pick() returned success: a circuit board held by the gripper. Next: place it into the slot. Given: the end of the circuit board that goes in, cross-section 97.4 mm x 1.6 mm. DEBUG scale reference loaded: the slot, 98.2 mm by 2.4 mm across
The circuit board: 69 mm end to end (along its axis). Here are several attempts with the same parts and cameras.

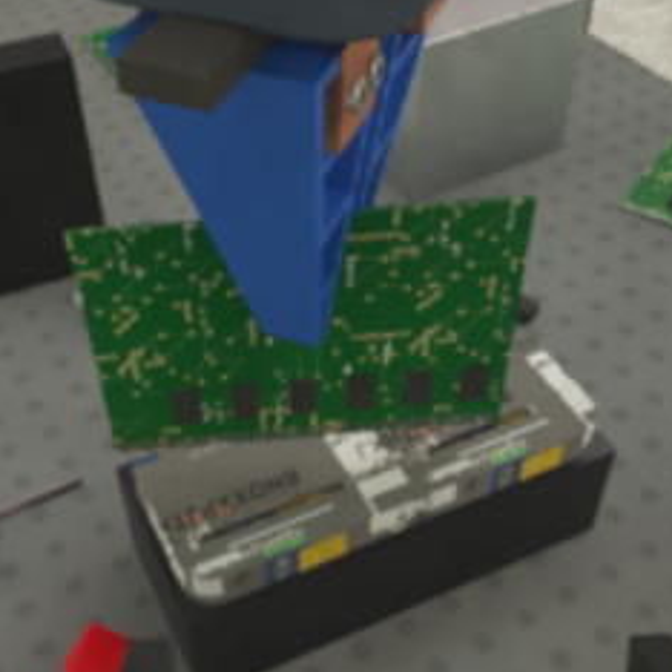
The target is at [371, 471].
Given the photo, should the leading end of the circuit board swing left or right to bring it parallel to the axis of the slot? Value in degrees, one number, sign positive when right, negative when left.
0.0
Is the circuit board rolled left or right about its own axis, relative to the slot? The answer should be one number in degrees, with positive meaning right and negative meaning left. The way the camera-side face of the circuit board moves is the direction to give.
-20.2
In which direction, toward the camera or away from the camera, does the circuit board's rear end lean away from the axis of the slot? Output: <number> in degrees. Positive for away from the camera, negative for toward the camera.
0.0
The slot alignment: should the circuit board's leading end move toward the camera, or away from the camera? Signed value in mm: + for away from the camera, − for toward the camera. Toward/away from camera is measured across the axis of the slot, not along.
-3.9

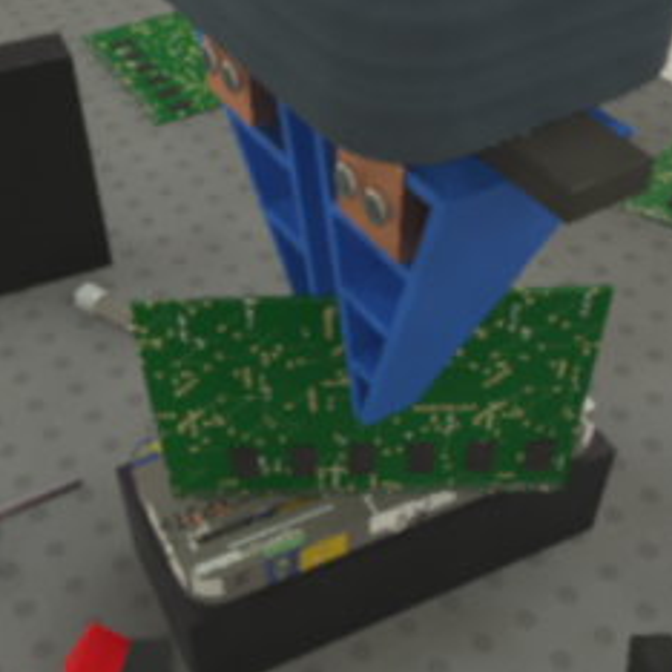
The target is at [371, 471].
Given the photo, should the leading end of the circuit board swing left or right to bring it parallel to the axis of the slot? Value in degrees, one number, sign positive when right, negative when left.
-1.1
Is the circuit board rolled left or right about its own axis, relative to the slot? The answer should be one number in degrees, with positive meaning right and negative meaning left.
-25.6
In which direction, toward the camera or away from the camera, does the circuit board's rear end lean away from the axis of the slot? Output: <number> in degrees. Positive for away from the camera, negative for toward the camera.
-3.2
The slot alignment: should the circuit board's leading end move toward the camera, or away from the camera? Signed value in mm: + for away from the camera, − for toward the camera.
+8.1

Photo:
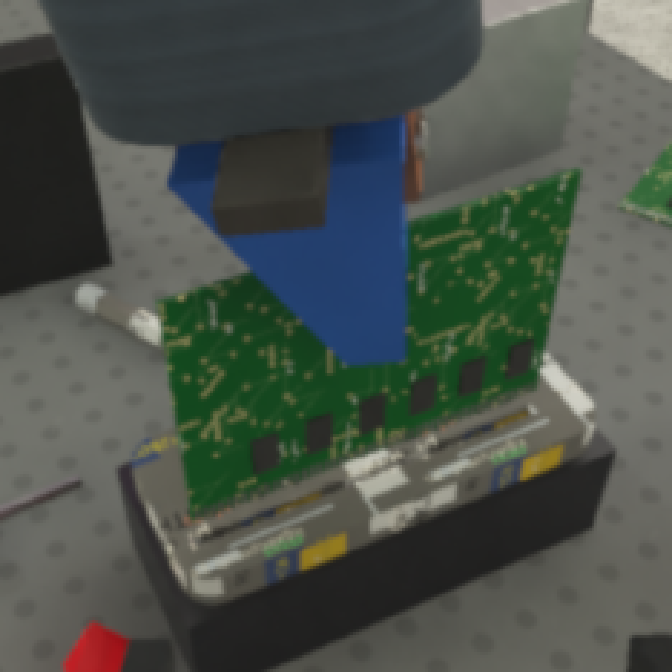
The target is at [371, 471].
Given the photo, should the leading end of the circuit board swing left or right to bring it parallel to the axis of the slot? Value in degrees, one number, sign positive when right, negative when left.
+0.1
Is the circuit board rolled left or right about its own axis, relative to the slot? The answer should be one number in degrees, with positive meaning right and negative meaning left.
0.0
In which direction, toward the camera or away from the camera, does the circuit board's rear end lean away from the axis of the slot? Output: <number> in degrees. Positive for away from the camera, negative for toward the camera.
-0.1
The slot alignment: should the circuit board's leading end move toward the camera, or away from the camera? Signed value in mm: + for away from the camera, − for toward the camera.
+0.1

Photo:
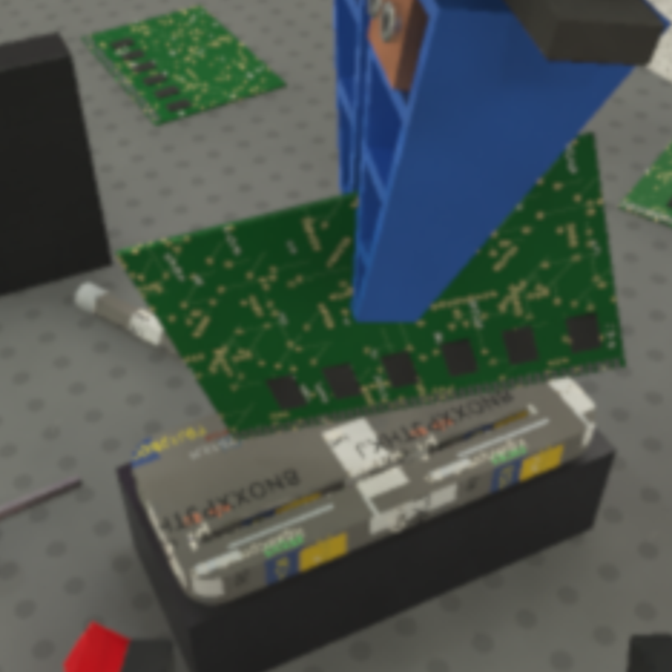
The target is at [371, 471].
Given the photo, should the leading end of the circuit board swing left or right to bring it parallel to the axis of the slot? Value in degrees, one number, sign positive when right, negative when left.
-16.7
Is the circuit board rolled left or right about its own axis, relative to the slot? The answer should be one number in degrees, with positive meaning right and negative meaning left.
-27.2
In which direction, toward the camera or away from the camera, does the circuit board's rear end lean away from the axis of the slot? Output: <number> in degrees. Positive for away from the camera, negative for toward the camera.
-6.8
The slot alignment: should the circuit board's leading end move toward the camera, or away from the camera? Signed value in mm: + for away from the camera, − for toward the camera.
-5.0

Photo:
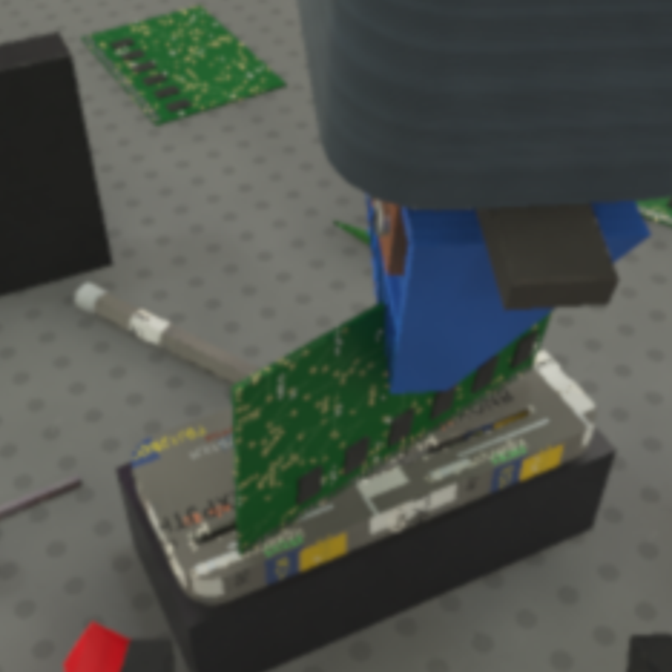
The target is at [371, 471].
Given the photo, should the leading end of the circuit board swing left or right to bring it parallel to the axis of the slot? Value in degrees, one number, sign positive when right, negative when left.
+4.0
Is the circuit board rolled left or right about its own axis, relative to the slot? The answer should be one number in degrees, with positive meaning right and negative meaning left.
+11.4
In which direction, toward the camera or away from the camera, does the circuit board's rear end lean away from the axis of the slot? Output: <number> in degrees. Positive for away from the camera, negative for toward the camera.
-8.0
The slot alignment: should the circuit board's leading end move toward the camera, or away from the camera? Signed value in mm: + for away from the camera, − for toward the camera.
-3.9

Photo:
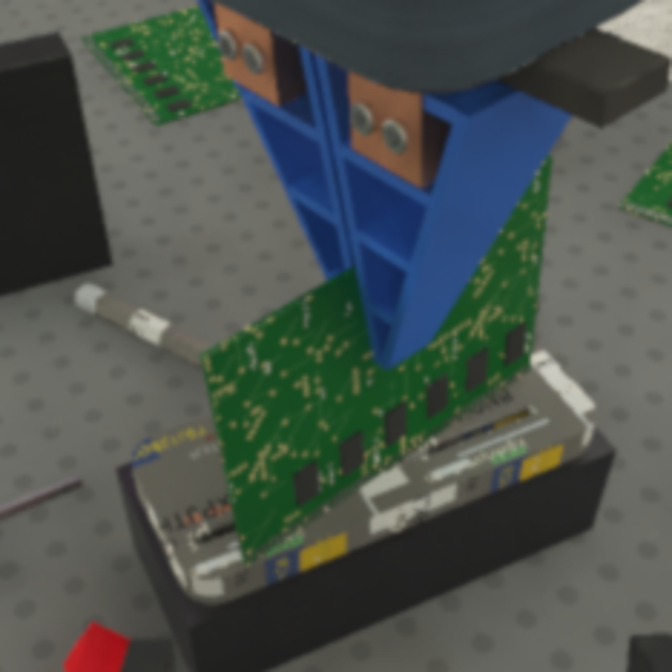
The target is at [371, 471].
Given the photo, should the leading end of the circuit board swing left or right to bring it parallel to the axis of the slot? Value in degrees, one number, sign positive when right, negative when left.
-3.6
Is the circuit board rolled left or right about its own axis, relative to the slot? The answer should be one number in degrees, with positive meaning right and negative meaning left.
+13.0
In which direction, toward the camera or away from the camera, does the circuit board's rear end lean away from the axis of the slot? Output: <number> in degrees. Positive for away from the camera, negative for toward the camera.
+0.6
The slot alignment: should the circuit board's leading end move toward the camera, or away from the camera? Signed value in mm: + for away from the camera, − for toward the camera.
-2.5

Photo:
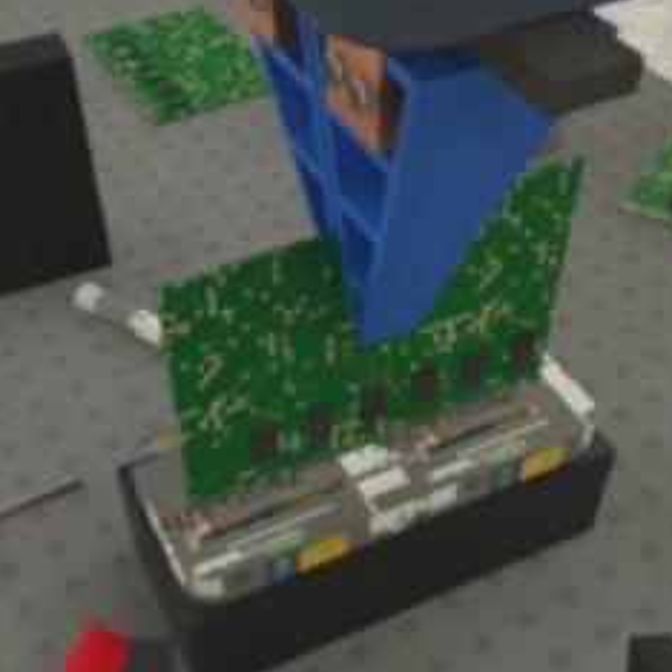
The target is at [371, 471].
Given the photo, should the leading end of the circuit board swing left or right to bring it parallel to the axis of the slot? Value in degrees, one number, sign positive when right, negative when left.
0.0
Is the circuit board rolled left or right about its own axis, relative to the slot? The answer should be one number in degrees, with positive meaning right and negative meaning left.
0.0
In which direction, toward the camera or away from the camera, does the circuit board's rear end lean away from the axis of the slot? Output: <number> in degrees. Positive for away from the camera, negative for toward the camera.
0.0
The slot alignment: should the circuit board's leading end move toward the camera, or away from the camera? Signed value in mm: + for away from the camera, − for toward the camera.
0.0

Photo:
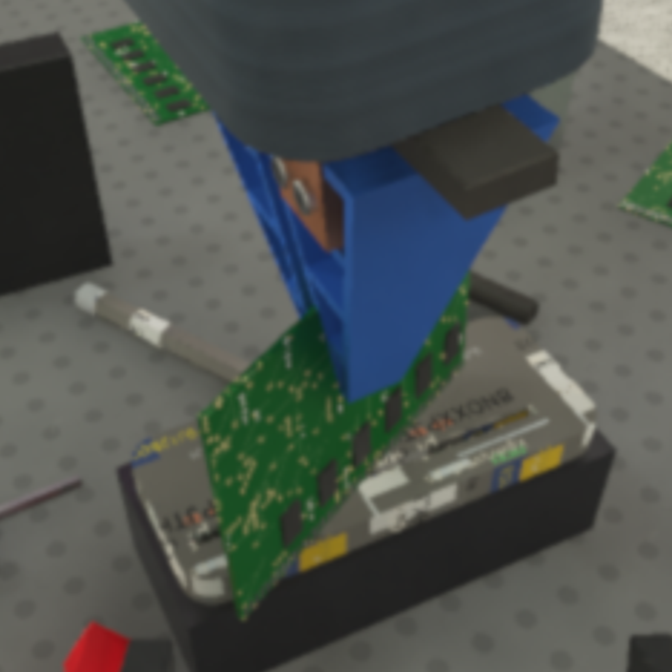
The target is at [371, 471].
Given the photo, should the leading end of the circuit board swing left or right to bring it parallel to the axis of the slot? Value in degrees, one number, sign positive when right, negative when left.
-2.4
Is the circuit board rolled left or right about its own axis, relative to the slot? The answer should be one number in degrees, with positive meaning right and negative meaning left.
+27.8
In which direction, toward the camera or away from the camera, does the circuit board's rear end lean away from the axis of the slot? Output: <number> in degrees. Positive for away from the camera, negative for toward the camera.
-0.5
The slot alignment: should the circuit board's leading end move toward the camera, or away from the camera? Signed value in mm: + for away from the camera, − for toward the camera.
+4.8
